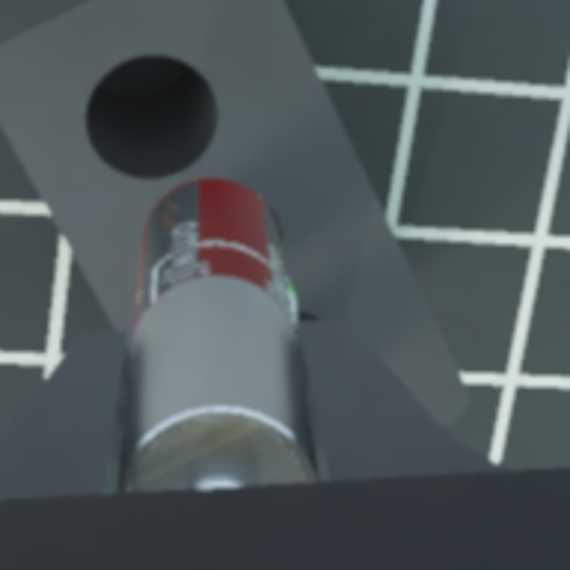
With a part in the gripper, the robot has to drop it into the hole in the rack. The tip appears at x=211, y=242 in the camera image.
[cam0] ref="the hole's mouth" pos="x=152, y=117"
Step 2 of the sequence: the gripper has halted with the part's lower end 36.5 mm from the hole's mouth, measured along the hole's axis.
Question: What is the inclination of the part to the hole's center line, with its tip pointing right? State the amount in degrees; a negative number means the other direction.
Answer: +5

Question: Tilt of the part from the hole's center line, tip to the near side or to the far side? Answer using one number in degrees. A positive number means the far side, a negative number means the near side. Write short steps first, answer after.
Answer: If it were straight, the part would be seen about 27° from end-on
It's seen about 21° from end-on
Its rear end leans 27 - 21 = 6° to the near side, so its tip points to the far side
=> +6

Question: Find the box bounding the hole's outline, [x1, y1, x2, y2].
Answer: [85, 54, 217, 179]

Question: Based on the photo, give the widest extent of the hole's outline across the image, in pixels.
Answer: 133 px

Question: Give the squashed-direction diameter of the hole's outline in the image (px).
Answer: 123 px

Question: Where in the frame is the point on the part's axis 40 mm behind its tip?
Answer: x=217, y=433

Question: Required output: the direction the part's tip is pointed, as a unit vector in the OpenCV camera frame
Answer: [-0.04, -0.17, 0.99]

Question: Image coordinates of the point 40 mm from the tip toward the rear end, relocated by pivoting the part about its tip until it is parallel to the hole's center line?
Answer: x=276, y=475

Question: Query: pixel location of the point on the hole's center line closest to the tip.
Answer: x=181, y=245

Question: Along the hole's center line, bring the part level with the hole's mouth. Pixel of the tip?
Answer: x=175, y=115
